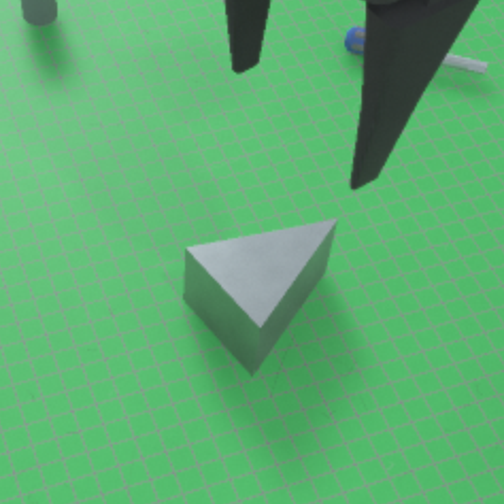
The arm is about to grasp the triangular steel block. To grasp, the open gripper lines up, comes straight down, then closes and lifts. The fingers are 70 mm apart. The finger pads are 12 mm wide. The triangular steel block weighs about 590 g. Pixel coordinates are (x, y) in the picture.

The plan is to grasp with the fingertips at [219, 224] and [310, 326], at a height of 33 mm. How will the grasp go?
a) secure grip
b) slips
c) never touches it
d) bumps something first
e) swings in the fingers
a
